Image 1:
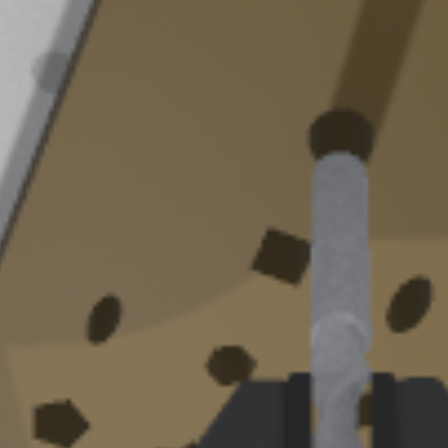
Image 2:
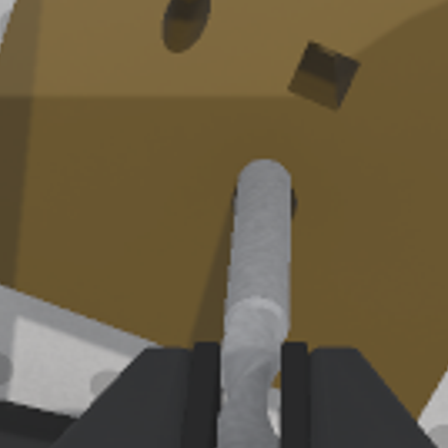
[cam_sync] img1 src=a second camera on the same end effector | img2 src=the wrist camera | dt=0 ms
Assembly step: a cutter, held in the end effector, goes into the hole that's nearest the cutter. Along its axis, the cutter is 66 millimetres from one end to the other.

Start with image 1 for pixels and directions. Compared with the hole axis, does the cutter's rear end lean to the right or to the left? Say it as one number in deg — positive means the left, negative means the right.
0
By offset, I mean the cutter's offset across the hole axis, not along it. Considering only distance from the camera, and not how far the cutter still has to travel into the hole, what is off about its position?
It is too far from the camera
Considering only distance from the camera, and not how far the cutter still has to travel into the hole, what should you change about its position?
Move it closer to the camera
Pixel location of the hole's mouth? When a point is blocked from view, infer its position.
(341, 139)
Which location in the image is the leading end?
(339, 173)
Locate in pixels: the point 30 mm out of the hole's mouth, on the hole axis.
(342, 305)
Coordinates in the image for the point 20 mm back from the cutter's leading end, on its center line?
(340, 282)
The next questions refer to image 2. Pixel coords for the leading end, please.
(264, 182)
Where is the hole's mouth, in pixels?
(264, 203)
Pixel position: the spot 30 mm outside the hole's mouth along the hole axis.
(255, 353)
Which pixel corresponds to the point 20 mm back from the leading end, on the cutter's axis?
(259, 274)
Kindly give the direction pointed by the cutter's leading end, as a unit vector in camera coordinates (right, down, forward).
[0.00, -0.55, 0.83]
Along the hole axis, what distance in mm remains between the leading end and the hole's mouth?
1.5 mm
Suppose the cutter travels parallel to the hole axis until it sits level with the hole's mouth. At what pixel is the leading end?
(265, 176)
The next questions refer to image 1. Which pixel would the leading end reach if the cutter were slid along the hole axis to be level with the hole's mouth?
(339, 166)
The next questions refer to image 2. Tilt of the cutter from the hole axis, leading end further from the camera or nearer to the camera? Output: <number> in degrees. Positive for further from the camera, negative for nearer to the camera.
0
